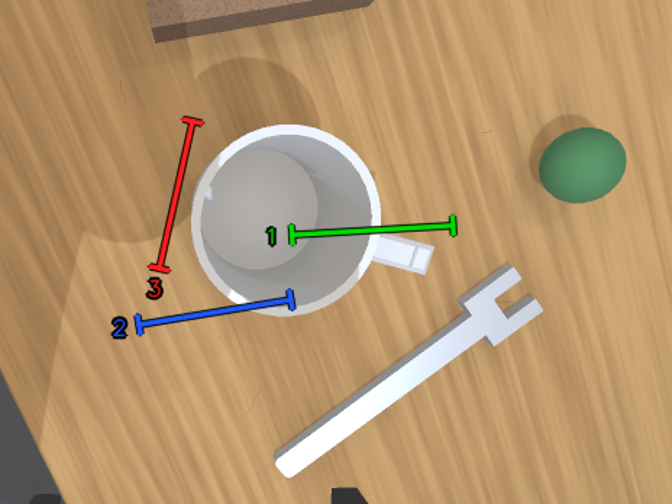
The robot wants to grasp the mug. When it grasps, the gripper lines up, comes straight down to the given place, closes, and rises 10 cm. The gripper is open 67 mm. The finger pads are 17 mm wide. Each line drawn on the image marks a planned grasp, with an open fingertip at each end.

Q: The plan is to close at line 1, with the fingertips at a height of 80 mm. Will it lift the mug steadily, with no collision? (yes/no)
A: yes
